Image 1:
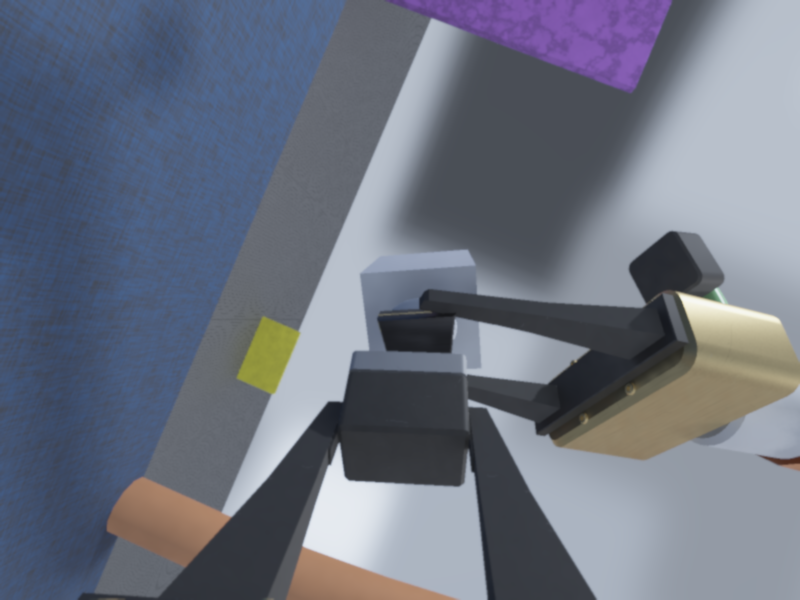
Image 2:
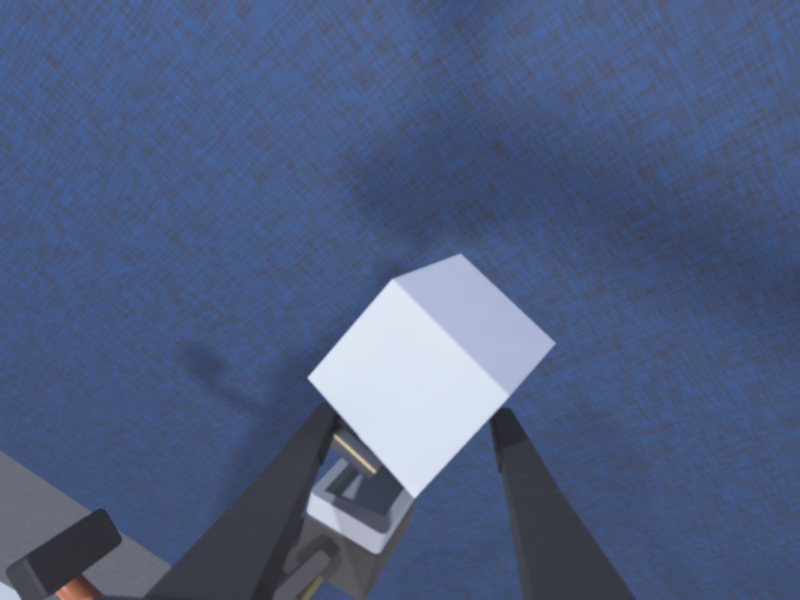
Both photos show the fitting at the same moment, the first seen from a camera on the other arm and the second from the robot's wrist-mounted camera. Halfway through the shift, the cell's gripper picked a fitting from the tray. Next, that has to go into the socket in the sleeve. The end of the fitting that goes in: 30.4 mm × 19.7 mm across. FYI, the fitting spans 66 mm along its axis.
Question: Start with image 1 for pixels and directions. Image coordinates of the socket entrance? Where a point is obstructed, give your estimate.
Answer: (408, 381)
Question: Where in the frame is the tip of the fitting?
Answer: (417, 341)
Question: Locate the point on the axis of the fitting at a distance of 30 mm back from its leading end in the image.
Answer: (422, 316)
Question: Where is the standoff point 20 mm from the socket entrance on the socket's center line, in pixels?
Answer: (411, 344)
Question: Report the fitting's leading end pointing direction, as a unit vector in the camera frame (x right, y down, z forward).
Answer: [-0.10, 0.30, -0.95]
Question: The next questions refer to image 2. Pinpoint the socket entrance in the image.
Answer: (373, 478)
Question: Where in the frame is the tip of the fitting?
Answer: (366, 441)
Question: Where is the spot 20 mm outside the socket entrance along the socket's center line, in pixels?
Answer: (387, 435)
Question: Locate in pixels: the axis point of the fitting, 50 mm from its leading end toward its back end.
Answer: (448, 350)
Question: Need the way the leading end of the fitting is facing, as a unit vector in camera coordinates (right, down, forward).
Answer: [-0.52, 0.69, 0.50]
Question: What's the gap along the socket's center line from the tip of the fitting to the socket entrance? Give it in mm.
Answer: 15.5 mm
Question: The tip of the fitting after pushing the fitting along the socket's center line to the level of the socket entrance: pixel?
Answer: (357, 475)
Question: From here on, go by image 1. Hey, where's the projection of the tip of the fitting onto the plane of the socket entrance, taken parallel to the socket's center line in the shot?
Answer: (416, 370)
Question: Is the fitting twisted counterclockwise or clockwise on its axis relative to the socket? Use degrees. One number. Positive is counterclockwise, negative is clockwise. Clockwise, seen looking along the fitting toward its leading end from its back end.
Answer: -6.5
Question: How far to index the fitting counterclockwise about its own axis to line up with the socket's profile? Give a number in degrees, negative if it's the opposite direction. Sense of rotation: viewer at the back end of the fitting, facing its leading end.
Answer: 6.5
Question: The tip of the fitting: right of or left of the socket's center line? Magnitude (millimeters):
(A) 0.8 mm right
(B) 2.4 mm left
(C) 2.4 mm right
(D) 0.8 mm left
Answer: C
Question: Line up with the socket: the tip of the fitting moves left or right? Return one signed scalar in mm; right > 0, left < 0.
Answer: -2.4
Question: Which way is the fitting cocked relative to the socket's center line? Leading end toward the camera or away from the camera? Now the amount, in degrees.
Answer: toward, 20.3°
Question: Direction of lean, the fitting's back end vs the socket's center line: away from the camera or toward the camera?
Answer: away
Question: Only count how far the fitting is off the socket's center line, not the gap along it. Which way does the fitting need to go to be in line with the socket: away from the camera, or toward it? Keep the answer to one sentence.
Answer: It needs to go away from the camera.
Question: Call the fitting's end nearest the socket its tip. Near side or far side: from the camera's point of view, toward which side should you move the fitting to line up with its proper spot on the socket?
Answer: Far side
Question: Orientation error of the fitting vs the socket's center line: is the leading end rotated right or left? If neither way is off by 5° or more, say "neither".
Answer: neither
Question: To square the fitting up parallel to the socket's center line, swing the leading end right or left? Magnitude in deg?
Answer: right, 2.9°
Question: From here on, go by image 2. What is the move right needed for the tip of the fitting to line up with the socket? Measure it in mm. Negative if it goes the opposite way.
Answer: 6.1
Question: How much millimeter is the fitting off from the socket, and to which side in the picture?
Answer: 6.1 mm to the left
